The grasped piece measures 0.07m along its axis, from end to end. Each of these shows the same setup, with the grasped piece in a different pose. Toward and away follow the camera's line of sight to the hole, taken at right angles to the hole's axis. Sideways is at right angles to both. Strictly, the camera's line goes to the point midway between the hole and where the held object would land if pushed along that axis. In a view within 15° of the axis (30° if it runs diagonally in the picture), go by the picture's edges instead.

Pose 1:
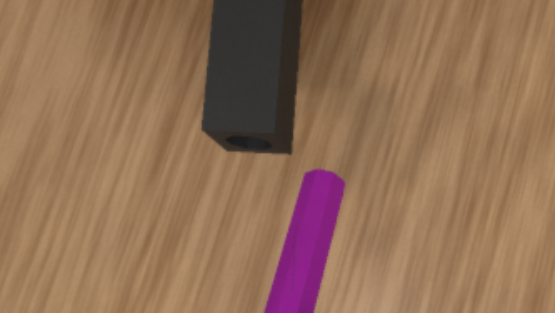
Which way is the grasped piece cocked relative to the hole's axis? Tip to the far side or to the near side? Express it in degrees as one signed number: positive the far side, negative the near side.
+19
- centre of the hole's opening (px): (249, 142)

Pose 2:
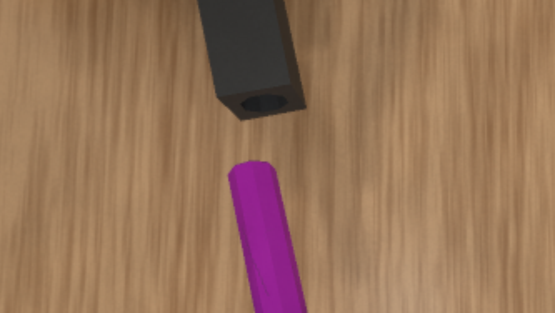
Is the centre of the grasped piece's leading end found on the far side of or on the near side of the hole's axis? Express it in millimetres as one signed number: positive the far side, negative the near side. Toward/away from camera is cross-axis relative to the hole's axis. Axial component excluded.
+2.3
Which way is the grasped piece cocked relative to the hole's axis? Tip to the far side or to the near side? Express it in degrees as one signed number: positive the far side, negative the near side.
+11
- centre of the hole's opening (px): (264, 103)

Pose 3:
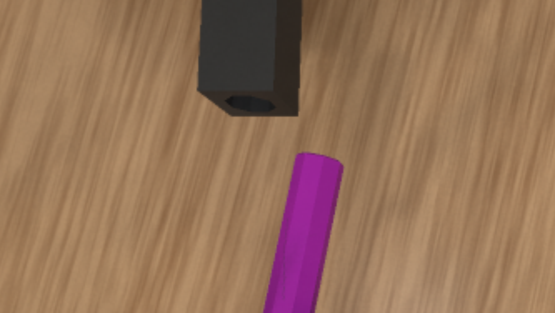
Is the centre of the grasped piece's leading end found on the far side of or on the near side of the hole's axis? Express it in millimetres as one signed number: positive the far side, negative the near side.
-5.7
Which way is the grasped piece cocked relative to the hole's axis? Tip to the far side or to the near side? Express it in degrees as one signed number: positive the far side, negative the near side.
-4
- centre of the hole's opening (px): (250, 104)

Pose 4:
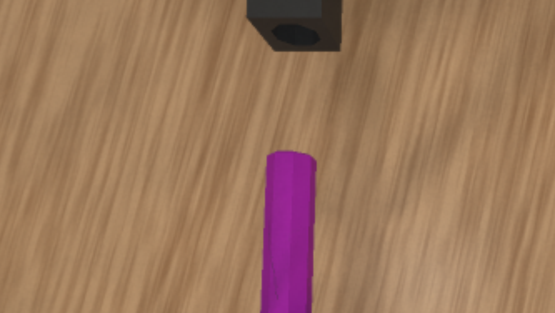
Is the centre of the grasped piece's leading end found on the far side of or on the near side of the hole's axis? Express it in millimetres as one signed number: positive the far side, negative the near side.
0.0
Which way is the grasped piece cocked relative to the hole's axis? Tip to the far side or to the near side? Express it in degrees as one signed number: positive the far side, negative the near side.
0
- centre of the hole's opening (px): (296, 35)

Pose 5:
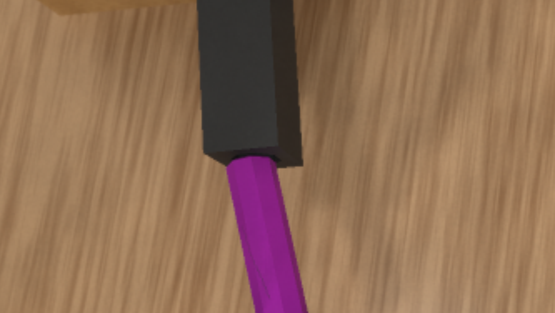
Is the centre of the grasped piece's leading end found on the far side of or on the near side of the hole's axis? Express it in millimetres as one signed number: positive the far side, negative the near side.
-0.8
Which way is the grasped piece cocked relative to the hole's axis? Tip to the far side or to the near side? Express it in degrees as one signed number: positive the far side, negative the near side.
+5
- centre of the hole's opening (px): (256, 160)

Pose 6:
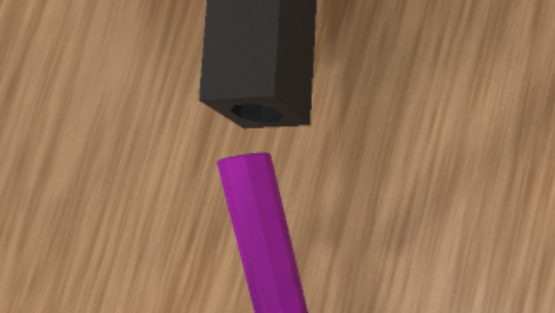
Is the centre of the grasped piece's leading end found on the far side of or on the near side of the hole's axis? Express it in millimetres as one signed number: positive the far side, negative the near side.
-1.8
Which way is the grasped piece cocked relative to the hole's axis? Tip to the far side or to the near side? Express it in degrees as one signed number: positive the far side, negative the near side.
-12
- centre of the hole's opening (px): (257, 113)

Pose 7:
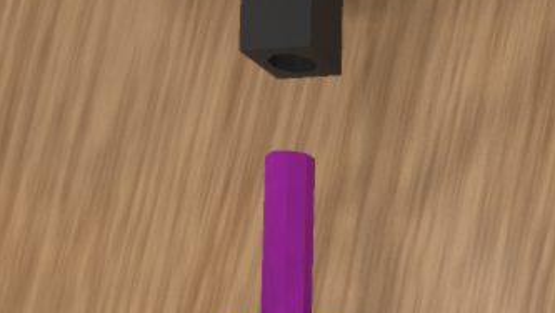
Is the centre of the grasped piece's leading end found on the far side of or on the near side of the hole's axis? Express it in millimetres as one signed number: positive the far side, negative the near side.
0.0
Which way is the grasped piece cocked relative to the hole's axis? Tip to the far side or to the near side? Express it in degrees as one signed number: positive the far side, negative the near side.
0
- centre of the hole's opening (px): (292, 63)

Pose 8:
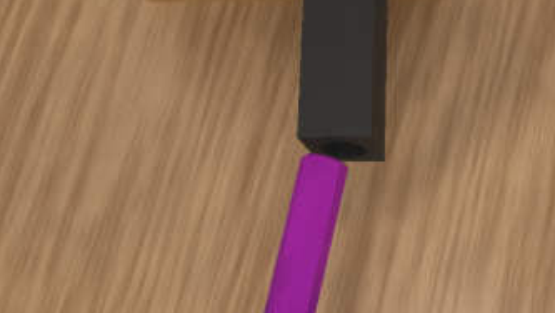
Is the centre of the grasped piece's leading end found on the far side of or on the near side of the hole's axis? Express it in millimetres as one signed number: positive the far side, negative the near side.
-1.4
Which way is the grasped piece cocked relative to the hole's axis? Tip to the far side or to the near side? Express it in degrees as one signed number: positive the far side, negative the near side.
-5
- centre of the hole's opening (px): (343, 149)
